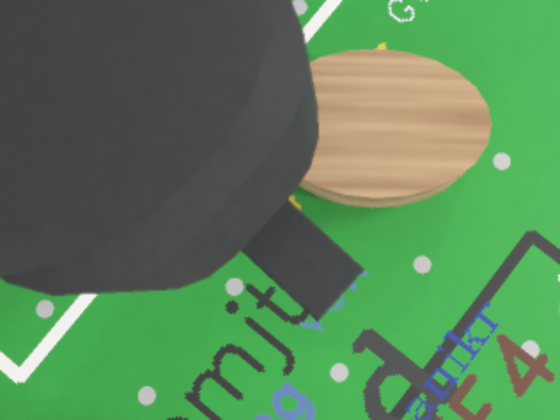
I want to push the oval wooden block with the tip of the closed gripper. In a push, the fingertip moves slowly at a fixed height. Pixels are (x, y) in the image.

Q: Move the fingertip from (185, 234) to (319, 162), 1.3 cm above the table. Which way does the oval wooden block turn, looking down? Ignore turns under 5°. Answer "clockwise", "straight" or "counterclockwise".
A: straight

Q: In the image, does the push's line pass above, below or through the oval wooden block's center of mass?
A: Through it
